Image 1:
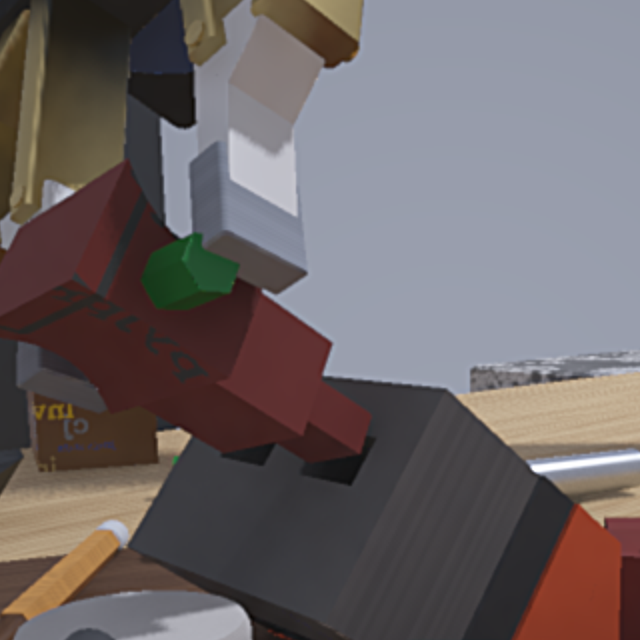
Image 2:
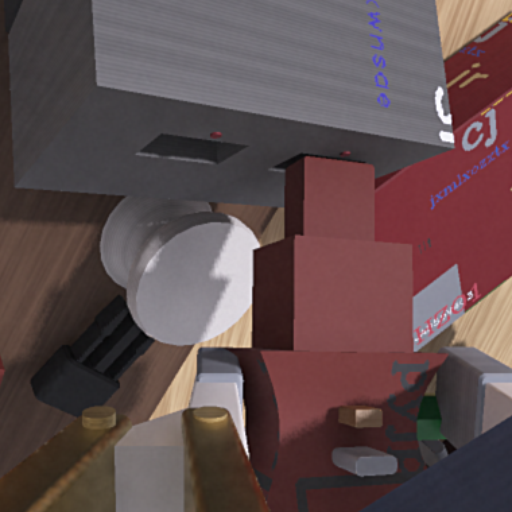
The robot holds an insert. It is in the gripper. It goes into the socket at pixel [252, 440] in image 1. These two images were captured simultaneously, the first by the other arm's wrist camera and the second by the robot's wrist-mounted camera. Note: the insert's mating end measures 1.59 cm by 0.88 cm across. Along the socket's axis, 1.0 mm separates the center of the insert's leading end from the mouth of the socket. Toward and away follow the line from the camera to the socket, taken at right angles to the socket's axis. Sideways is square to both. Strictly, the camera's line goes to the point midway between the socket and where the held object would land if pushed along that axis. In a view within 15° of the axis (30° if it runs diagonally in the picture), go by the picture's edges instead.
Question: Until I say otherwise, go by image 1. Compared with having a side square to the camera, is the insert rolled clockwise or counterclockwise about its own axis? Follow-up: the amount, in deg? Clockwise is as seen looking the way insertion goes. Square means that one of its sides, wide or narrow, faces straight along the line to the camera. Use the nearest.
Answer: Counterclockwise, 27.0°
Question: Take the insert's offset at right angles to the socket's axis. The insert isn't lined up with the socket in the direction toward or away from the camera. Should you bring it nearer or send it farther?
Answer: Farther
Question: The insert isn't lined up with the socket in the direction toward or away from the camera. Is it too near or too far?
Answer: Too near
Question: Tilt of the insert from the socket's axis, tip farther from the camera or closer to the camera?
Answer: Closer
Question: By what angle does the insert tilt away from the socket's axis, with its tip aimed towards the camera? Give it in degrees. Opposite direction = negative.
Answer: 3.1
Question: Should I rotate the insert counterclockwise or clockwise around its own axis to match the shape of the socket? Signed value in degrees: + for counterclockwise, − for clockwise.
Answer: -13.0
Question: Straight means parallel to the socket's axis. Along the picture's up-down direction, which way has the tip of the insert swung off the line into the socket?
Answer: Upward
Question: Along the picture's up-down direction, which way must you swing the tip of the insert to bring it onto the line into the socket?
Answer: Downward
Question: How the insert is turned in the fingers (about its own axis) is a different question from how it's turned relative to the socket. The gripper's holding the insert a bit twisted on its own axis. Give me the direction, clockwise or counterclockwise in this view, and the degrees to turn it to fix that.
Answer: Counterclockwise, 17.4°
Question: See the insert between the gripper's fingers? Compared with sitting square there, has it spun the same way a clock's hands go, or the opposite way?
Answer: It has spun the same way as a clock's hands, by 17.4°.
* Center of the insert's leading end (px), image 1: [341, 440]
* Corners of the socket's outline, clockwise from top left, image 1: [242, 415], [287, 422], [263, 466], [218, 456]
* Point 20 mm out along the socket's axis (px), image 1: [185, 391]
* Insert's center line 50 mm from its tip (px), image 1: [130, 306]
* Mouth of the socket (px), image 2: [192, 150]
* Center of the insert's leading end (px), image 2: [328, 166]
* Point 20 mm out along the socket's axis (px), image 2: [200, 256]
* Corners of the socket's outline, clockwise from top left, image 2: [134, 154], [161, 133], [249, 145], [217, 164]
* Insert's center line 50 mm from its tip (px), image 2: [328, 411]
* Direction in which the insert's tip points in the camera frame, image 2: [0.02, -1.00, 0.09]
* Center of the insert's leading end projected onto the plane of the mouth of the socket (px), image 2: [328, 161]
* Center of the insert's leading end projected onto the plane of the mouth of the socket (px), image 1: [344, 442]
